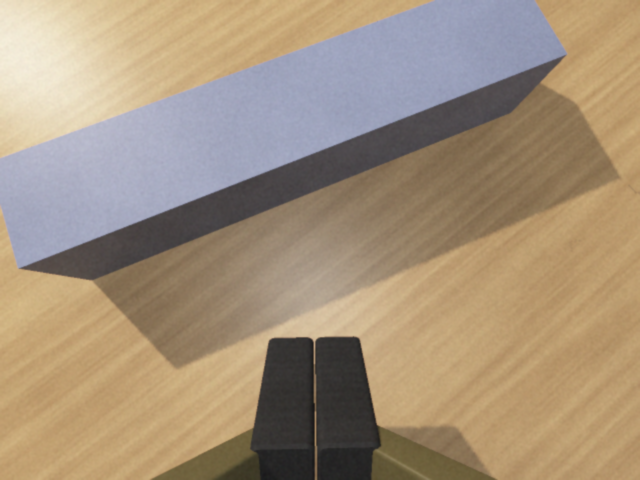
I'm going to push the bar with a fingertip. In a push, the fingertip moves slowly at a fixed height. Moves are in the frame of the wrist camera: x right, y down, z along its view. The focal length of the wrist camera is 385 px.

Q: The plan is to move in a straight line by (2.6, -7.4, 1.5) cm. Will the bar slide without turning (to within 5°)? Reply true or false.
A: false
